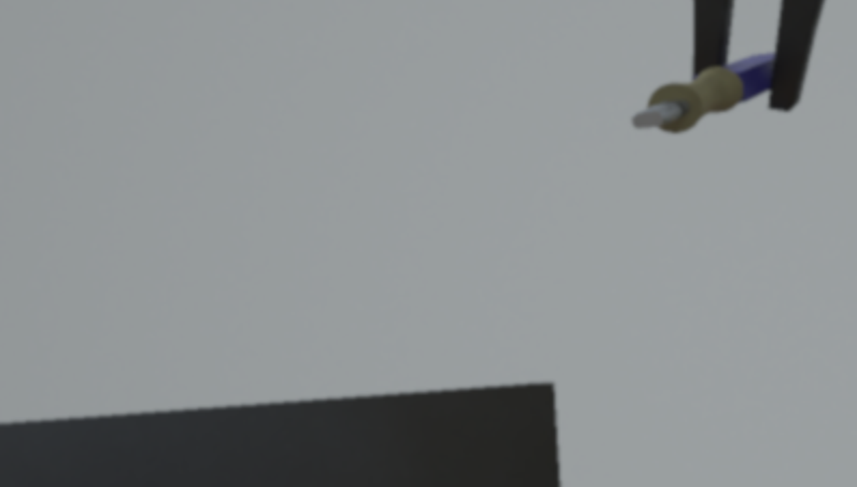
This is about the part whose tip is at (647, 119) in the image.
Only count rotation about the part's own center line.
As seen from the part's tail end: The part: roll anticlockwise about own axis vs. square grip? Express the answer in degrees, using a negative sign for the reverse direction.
-15
